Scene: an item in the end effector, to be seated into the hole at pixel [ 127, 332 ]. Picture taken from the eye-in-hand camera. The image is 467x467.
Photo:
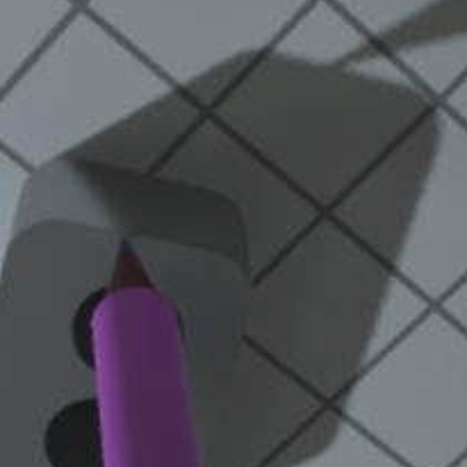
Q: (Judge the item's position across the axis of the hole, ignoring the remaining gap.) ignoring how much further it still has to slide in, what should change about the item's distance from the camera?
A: make it farther

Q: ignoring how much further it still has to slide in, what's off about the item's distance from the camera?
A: it's too close

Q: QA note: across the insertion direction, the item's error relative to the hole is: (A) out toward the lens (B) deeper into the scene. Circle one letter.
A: A

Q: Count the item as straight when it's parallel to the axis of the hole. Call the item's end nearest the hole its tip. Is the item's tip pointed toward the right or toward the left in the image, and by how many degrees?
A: Toward the left, 6°

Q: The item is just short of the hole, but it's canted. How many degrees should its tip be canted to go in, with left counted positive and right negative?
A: -6°

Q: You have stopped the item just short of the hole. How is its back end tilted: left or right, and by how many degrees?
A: Right, 6°

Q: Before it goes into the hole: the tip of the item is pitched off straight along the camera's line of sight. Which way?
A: Toward the lens

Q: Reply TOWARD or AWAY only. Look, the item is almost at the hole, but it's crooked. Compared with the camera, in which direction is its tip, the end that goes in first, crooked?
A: TOWARD

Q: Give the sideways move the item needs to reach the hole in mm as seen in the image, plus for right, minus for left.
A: +1.5 mm

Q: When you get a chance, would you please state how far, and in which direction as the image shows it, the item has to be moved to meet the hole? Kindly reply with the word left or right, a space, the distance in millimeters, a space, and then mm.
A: right 1.5 mm
